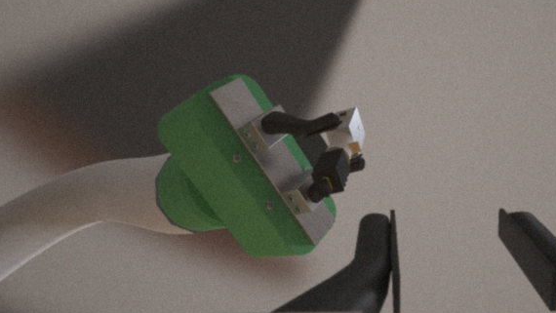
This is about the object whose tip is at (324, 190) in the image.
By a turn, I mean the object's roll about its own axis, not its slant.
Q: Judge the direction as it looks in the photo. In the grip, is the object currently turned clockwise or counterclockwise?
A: Clockwise
